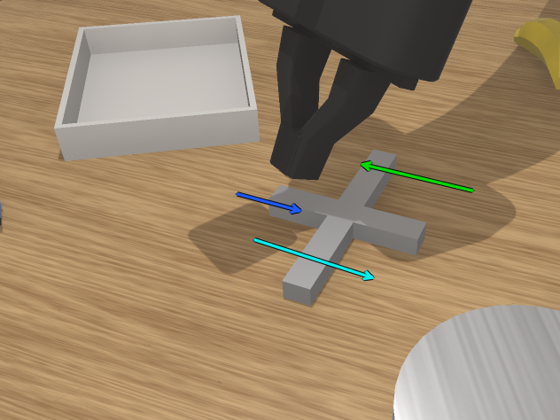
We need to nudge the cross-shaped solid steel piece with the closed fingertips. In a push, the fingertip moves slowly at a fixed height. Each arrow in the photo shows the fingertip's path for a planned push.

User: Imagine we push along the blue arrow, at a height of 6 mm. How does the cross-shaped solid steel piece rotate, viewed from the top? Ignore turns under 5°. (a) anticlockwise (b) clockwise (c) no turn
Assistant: c
